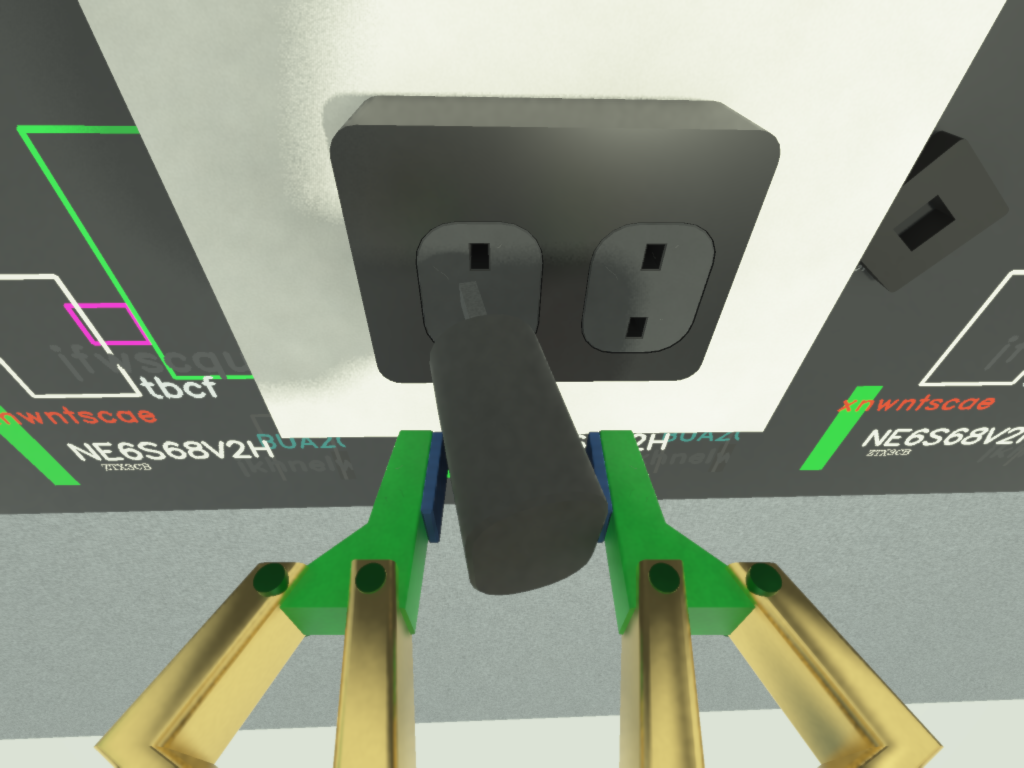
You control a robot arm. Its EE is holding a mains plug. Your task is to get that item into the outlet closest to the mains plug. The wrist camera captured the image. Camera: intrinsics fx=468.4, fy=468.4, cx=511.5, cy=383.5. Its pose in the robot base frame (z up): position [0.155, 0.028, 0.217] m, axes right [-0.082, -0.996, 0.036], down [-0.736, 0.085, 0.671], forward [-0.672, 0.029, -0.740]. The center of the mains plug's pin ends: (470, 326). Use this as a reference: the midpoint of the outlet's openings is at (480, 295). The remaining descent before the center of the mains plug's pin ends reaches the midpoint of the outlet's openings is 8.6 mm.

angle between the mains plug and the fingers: 15 degrees
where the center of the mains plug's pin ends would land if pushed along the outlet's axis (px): (471, 308)

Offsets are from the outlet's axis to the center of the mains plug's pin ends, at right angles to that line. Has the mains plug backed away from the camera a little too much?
Yes

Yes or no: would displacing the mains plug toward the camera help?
Yes

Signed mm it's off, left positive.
2.5 mm

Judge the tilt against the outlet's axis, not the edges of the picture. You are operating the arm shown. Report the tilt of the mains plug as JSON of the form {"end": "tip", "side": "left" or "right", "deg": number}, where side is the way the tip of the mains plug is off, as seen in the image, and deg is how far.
{"end": "tip", "side": "left", "deg": 13}

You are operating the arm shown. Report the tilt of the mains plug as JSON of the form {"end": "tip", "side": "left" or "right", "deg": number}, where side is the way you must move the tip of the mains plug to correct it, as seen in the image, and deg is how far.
{"end": "tip", "side": "right", "deg": 13}

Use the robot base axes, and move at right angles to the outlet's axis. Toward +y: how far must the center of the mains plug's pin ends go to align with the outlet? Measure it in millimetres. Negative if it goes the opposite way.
-3.1

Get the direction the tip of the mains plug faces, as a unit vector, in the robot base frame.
[0.11, 0.20, -0.97]

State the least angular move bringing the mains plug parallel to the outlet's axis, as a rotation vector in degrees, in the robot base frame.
[-12, 7, 0]

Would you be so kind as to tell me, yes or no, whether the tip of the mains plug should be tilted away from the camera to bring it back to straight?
Yes

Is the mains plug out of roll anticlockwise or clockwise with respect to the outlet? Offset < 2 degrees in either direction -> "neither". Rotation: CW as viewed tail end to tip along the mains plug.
neither
